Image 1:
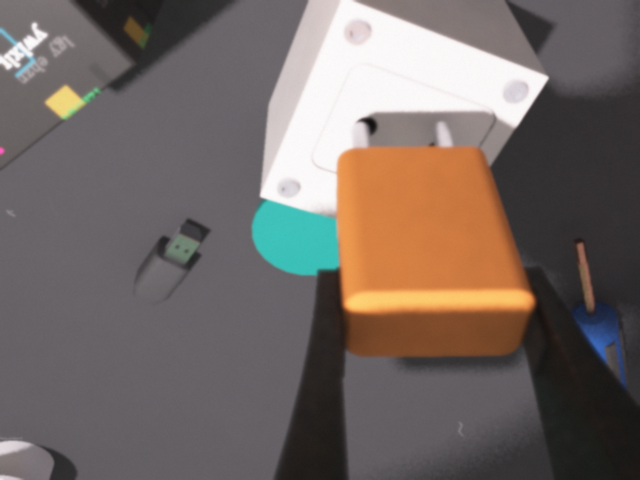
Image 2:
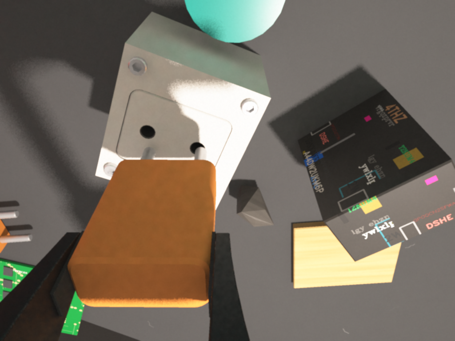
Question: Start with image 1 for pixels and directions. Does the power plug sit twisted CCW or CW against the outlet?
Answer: It sits twisted 21° CCW.
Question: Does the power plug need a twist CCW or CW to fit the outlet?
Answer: It needs a 21° twist CW.
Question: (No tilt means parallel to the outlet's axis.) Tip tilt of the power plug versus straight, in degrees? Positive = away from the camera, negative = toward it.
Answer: -2°
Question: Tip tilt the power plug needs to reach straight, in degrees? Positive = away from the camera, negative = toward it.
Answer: +2°
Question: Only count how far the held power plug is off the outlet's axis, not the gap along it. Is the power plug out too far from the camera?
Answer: No
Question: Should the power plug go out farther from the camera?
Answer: Yes
